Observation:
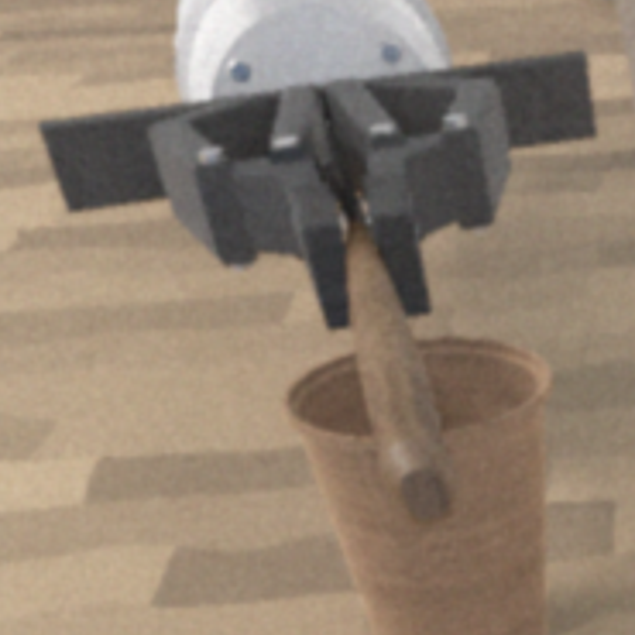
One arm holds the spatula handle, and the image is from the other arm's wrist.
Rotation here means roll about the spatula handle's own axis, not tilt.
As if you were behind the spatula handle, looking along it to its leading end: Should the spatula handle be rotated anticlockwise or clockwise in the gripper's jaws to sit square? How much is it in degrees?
11° anticlockwise
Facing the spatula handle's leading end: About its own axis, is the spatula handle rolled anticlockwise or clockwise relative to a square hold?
Anticlockwise
